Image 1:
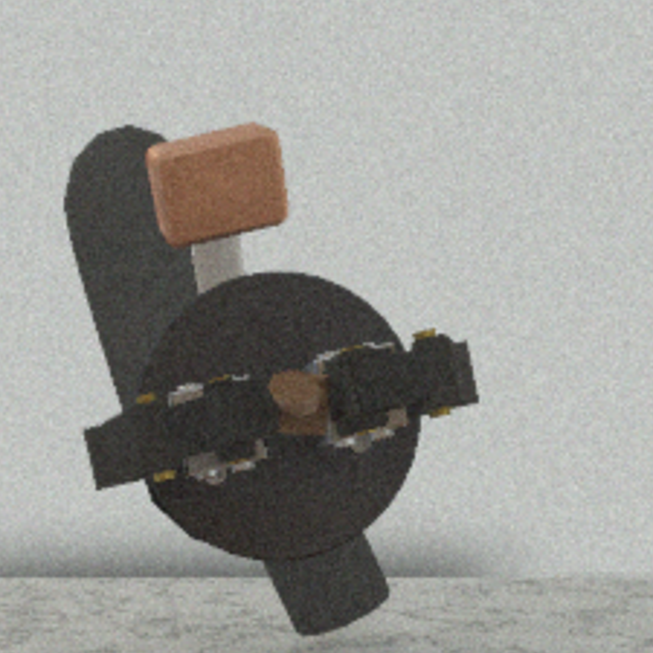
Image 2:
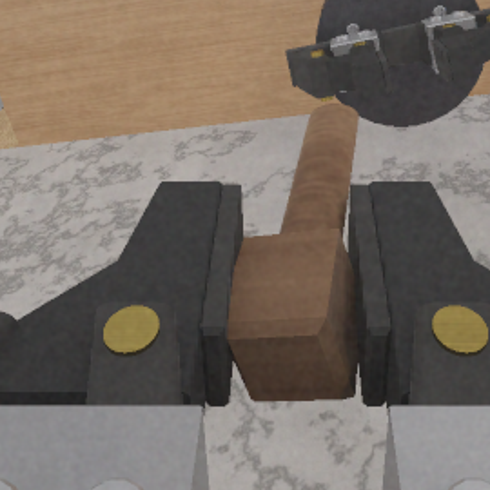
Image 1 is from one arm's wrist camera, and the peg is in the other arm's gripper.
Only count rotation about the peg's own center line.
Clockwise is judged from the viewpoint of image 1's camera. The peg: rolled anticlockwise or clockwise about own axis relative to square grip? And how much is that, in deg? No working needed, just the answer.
16° clockwise
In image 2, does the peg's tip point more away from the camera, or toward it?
Away
